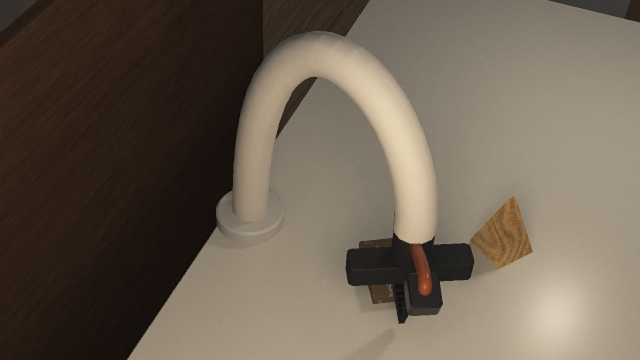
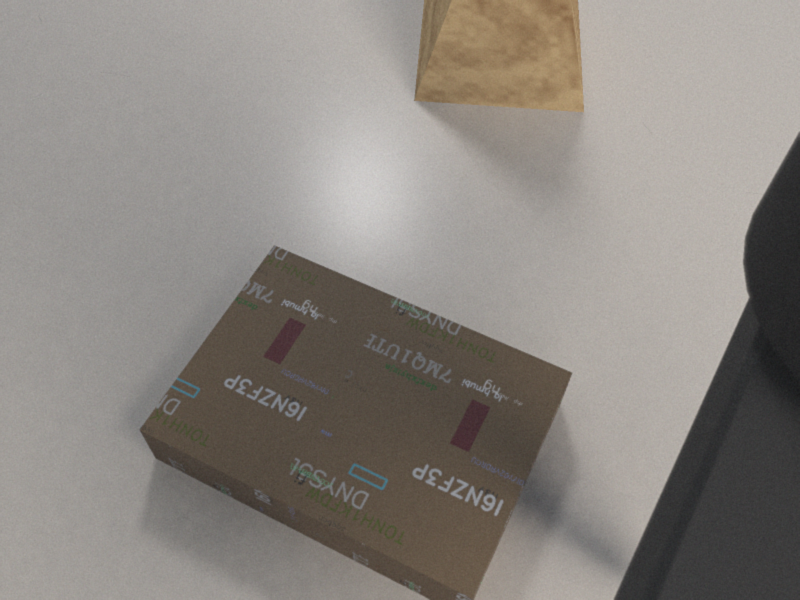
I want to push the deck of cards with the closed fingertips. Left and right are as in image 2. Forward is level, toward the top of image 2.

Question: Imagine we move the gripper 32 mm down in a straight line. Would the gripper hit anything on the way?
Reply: Yes.
